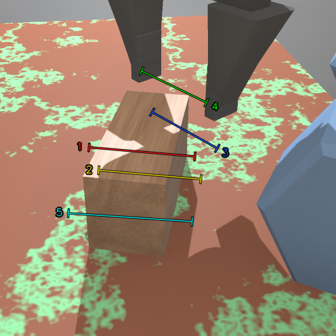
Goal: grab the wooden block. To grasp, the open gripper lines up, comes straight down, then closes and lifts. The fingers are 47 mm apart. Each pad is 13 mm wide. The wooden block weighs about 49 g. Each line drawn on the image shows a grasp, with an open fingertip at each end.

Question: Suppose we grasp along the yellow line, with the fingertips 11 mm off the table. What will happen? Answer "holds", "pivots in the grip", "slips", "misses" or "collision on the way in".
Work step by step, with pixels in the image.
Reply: Open fingertips: (98, 170) and (200, 179)
Way in: clear.
The fingers overlap it by 24 mm from their tips.
Width at the pads: 30 mm
Once gripped, the pads press on it head-on.
Weight: about 49 g
Center of mass: (143, 164), 2 mm horizontally from the middle of where it's gripped
The pads can hold that.
Answer: holds
